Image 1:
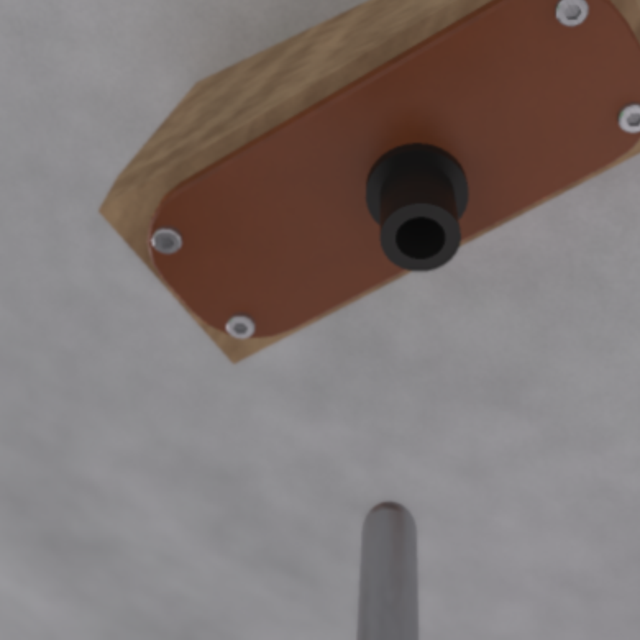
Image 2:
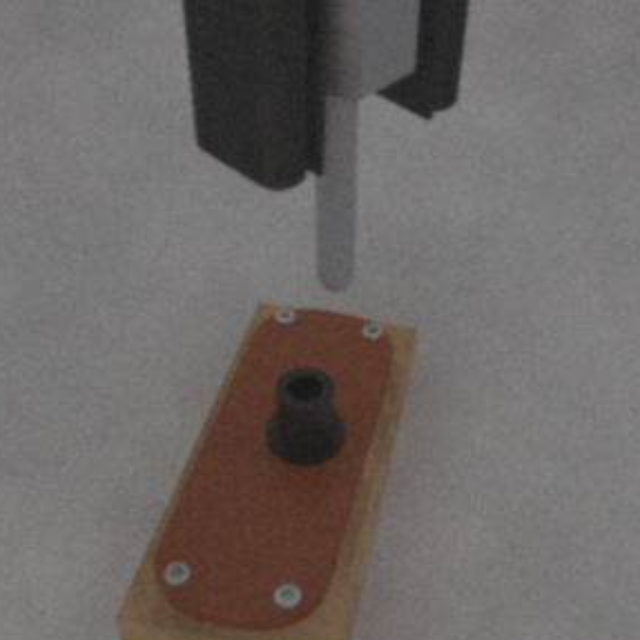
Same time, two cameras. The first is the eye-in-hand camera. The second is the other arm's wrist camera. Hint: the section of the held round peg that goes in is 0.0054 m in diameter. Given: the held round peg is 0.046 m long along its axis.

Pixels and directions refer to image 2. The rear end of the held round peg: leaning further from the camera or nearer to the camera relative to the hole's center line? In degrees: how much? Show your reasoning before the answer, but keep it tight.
Tip at [335, 287]
30 mm back along its center line: [335, 88]
If it were straight, that would be at [340, 86]
The difference has a component of 2.2 px nearer to the camera
At about 4.12 px/mm, that's 2.2 / 4.12 = 0.5 mm
Its rear end leans asin(0.5 / 30) = 1° that way, so its tip points further from the camera
Answer: 1° nearer
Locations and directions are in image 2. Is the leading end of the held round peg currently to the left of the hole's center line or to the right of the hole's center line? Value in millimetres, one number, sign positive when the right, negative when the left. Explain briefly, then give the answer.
Tip at [335, 287], hole at [305, 387]
Gap along the axis ≈ 30.4 mm
Pushed straight in, it lands at [332, 433]
Its miss has a component of 27.4 px to the right
Scale that way ≈ 5.93 px/mm
Offset = 27.4 / 5.93 = 4.6 mm
Answer: 4.6
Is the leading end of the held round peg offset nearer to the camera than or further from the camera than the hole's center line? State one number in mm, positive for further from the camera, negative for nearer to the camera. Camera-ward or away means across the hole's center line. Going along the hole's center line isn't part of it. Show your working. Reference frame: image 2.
Image 2: tip at [335, 287], hole at [305, 387]
Image 1: tip at [389, 508], hole at [420, 238]
Let g be the gap along the axis, d the offset away from image 2's camera, and s the offset to the right in image 2
s ≈ 4.6 mm
In image 2 it looks 14.3 mm out along the axis: 0.72 g + 0.7 d - 0.01 s = 14.3
In image 1 it looks 25.9 mm out along the axis: 0.56 g - 0.54 d + 0.62 s = 25.9
Solving: g = 30.6 mm, d = -11.0 mm
Answer: -11.0
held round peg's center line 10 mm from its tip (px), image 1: [388, 607]
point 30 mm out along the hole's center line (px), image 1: [435, 420]
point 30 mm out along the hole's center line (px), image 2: [304, 243]
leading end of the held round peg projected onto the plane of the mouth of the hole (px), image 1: [387, 308]
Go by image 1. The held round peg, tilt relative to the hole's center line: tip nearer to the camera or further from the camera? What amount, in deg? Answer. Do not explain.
0°
